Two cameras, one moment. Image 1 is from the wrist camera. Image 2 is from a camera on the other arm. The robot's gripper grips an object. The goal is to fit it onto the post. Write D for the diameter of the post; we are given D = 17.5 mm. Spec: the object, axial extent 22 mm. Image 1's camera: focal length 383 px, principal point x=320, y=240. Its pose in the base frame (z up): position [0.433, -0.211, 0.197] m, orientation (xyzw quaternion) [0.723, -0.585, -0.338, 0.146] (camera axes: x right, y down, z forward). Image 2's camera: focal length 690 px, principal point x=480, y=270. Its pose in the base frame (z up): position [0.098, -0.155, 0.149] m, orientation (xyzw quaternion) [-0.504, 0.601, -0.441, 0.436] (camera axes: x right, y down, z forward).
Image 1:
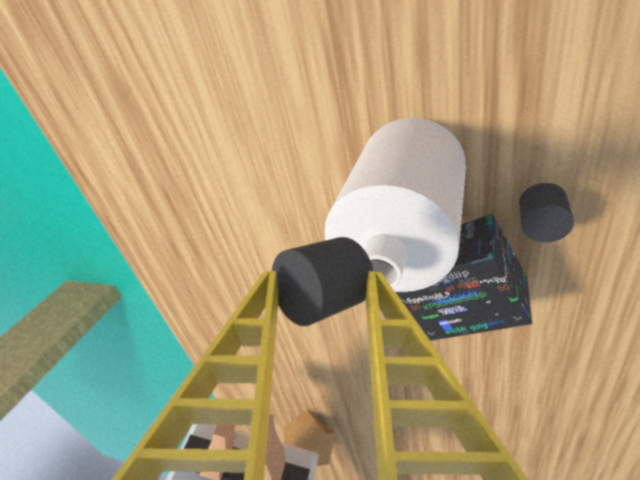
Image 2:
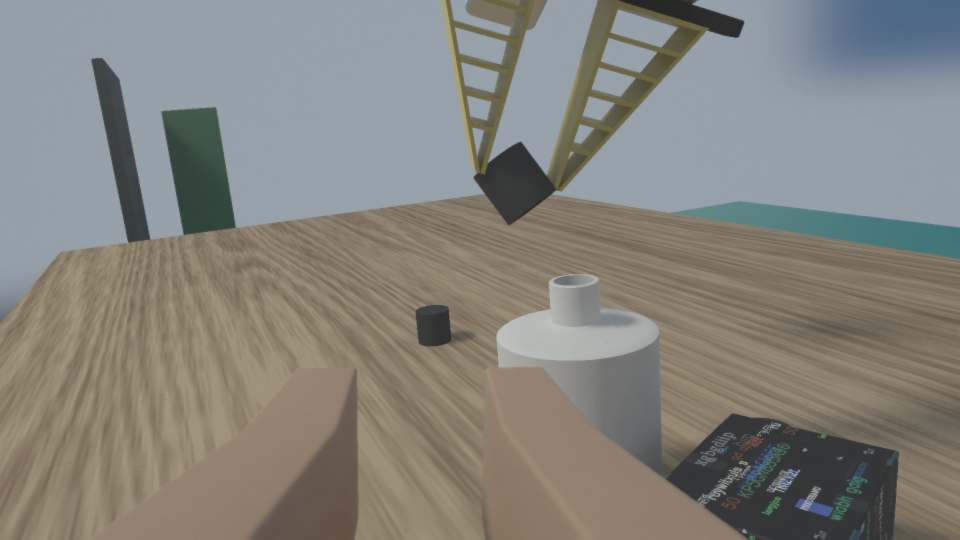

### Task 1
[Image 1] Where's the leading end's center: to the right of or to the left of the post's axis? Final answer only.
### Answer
Left
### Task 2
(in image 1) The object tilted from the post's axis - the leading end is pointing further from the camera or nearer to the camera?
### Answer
Further
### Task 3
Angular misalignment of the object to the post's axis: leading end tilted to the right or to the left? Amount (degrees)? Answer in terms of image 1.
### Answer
32 deg right
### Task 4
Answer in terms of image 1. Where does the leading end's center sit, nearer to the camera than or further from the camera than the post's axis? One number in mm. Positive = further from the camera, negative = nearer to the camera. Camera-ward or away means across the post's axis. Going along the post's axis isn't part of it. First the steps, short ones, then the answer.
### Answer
Image 1: leading end at x=347, y=270, post at x=379, y=272
Image 2: leading end at x=532, y=207, post at x=573, y=280
Let g be the gap along the axis, d the offset away from image 1's camera, and s the offset to the right in image 1
s ≈ -10.7 mm
In image 1 it looks 2.3 mm out along the axis: 0.7 g + 0.71 d + 0.04 s = 2.3
In image 2 it looks 27.3 mm out along the axis: 0.97 g - 0.25 d + 0.04 s = 27.3
Solving: g = 23.6 mm, d = -19.4 mm
So: -19.4
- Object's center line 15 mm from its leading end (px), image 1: x=312, y=282
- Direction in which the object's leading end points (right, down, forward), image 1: [0.72, -0.17, 0.67]
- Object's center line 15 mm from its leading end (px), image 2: x=508, y=175
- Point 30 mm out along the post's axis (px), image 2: x=569, y=194
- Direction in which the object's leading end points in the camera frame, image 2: [0.60, 0.80, -0.01]
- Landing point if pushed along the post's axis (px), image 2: x=536, y=270
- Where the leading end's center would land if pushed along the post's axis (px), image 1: x=364, y=227
